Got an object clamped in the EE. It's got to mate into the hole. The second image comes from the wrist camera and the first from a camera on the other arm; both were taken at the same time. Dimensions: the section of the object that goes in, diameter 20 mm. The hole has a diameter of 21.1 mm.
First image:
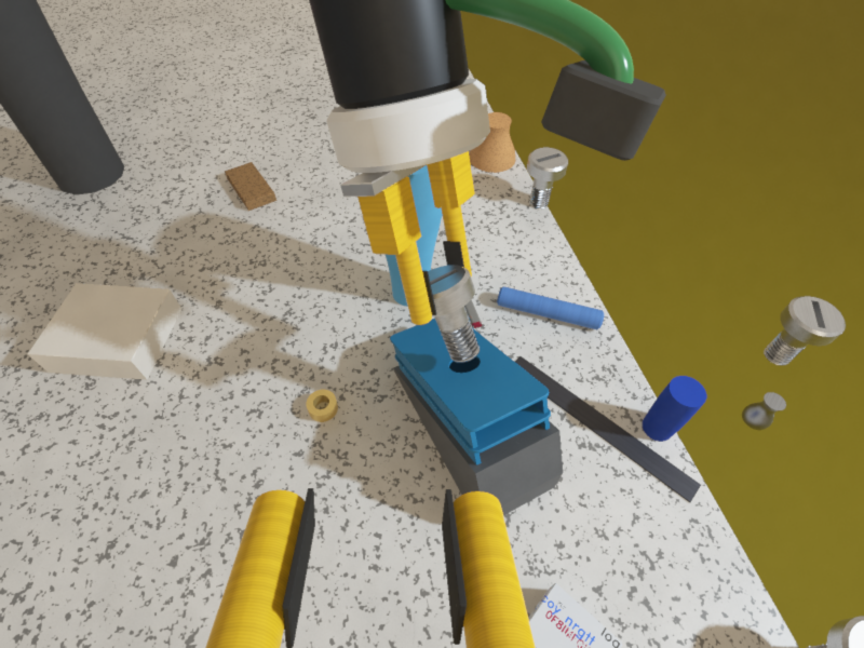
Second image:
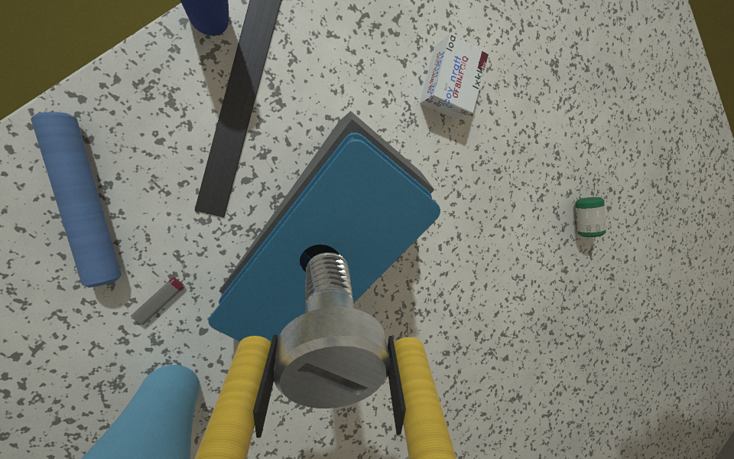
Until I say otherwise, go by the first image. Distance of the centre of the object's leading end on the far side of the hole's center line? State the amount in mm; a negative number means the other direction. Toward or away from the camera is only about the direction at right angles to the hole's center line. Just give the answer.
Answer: -5.4

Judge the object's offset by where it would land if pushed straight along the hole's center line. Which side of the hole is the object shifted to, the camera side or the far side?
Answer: The camera side, 5.4 mm.

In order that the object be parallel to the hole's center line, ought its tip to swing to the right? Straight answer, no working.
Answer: no

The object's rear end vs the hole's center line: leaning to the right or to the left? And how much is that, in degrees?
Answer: 8.4° left

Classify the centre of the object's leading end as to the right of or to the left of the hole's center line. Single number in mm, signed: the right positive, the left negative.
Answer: +1.7

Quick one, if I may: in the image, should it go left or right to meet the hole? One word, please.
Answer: left

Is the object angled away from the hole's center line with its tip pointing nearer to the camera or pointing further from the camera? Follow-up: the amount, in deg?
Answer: 0.7° further
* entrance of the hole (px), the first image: [464, 363]
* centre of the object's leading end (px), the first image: [465, 353]
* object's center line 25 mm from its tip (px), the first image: [453, 321]
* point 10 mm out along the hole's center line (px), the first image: [462, 350]
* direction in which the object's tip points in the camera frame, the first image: [0.33, 0.81, 0.49]
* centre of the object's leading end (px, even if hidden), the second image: [327, 268]
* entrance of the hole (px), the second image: [320, 262]
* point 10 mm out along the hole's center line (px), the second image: [319, 274]
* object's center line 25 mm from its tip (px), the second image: [329, 308]
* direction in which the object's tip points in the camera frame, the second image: [-0.14, -0.55, 0.82]
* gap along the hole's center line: 11.1 mm
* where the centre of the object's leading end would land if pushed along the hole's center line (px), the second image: [328, 255]
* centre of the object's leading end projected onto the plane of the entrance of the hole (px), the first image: [467, 367]

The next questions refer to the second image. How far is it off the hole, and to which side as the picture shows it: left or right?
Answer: 3.4 mm to the right

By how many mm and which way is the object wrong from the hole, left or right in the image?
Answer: 3.4 mm right
